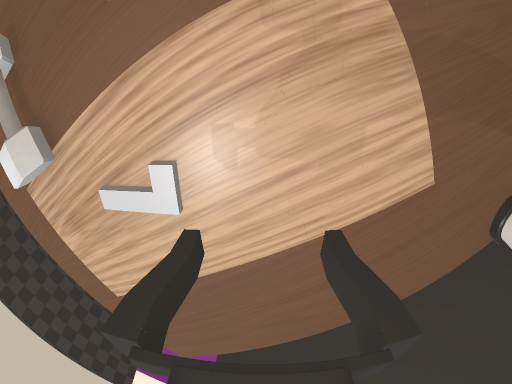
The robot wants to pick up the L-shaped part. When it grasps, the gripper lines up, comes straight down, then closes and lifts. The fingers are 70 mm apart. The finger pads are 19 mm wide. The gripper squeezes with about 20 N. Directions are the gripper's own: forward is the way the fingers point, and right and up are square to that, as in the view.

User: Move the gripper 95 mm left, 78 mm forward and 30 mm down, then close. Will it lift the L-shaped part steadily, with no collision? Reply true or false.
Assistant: false

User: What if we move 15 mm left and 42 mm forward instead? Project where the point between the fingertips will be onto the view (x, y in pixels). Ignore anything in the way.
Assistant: (241, 205)

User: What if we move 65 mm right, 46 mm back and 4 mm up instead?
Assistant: (401, 295)

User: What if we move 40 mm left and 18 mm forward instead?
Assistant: (200, 225)

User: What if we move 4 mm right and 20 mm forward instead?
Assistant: (268, 223)
